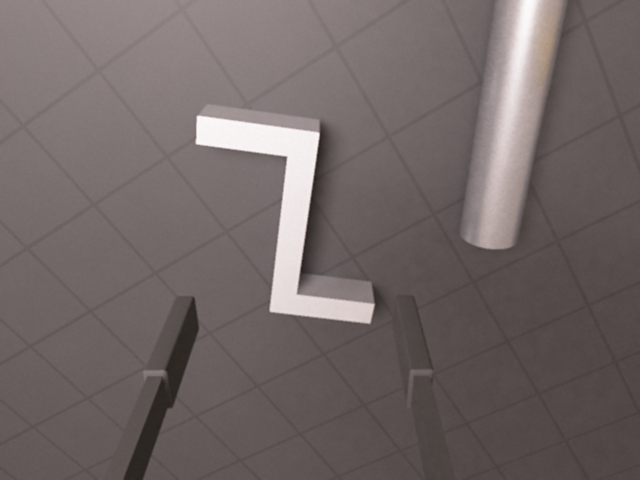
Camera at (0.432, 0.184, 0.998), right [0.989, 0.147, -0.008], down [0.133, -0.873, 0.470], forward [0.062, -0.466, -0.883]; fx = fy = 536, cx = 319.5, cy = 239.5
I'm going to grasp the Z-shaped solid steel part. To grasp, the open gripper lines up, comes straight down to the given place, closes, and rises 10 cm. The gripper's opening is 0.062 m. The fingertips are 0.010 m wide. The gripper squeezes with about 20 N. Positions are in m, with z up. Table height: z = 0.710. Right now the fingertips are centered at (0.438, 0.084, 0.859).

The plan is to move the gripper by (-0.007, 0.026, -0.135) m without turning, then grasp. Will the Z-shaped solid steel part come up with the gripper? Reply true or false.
false

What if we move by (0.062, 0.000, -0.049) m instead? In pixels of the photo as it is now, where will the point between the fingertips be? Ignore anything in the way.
(452, 259)

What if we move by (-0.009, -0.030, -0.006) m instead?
(261, 368)
